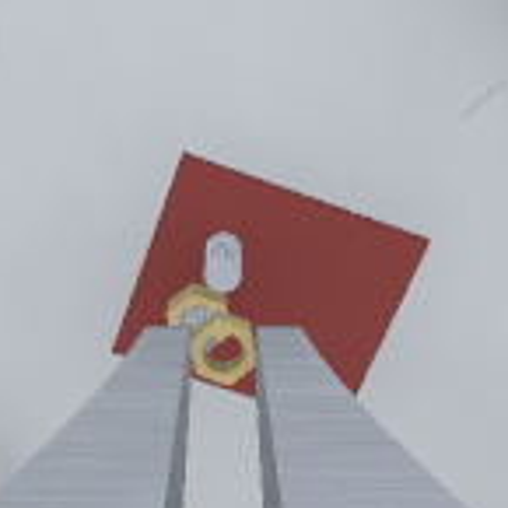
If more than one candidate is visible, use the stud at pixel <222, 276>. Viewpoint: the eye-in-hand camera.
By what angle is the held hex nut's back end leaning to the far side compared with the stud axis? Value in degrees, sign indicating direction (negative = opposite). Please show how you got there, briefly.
If it were straight, the held hex nut would be seen about 27° from end-on
It's seen about 18° from end-on
Its back end leans 27 - 18 = 9° to the near side, so its leading end points to the far side
Answer: -9
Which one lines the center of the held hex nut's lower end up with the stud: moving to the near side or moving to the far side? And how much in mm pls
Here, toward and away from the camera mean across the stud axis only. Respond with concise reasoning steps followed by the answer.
Leading end at [223, 342], stud at [222, 276]
Gap along the axis ≈ 0.8 mm
Pushed straight on, it lands at [223, 340]
Its miss has a component of 63.9 px to the far side
Scale that way ≈ 5.77 px/mm
Offset = 63.9 / 5.77 = 11.1 mm
Answer: 11.1 mm to the near side
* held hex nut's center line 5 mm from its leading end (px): [223, 352]
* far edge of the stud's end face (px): [222, 293]
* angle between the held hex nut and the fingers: 0°
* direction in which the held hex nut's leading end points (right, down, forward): [0.00, -0.30, 0.95]
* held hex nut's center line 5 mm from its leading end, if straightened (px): [223, 357]
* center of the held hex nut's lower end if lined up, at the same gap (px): [222, 278]
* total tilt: 8°
